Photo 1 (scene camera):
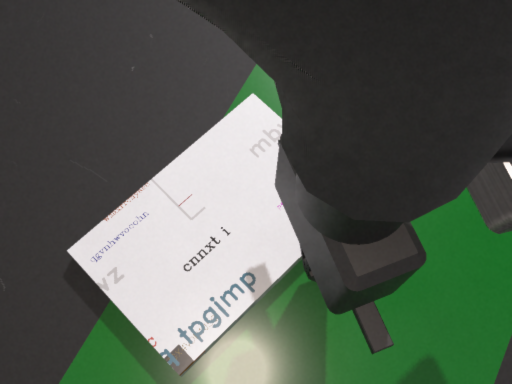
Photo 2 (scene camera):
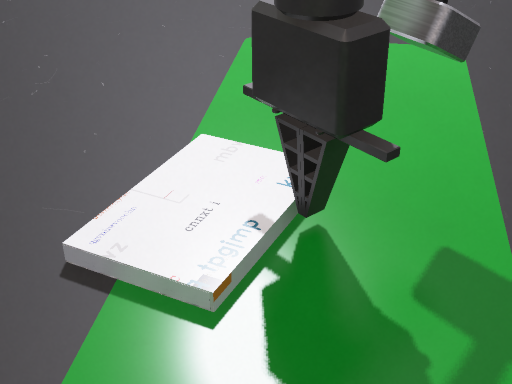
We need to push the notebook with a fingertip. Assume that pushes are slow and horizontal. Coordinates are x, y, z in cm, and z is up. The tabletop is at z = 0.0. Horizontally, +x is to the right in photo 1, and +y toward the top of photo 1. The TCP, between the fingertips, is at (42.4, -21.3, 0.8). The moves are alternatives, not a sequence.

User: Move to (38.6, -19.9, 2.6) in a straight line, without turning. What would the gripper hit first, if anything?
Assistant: The notebook

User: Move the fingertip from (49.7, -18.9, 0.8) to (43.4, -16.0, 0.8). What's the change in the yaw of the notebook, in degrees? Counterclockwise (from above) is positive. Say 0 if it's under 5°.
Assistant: 13

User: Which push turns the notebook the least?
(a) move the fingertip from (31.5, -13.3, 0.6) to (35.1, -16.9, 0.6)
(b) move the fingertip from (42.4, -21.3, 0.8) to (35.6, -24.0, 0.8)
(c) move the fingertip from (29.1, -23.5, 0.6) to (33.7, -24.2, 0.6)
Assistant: (a)

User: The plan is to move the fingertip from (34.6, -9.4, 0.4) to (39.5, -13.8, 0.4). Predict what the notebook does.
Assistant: It slides, and turns clockwise by about 20° (seen from above).

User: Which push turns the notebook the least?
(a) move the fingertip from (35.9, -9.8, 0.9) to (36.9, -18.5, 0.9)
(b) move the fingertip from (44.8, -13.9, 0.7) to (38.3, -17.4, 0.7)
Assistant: (b)

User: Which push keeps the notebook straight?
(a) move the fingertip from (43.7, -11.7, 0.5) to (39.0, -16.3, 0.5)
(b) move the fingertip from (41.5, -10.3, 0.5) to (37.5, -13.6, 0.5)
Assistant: (a)

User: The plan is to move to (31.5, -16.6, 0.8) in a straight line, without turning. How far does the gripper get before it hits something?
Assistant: About 0.4 cm

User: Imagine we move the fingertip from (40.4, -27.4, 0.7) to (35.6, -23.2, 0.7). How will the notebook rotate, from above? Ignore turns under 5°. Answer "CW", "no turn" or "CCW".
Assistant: CW

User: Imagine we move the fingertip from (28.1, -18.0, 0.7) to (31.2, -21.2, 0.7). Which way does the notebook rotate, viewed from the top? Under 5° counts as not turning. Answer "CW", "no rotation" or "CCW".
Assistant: CCW

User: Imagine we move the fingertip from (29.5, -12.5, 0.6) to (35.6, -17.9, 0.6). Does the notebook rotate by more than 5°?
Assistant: No.

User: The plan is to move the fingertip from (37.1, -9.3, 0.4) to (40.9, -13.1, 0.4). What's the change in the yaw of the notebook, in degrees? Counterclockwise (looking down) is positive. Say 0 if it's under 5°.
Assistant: -20

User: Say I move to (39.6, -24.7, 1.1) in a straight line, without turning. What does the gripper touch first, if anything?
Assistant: Nothing
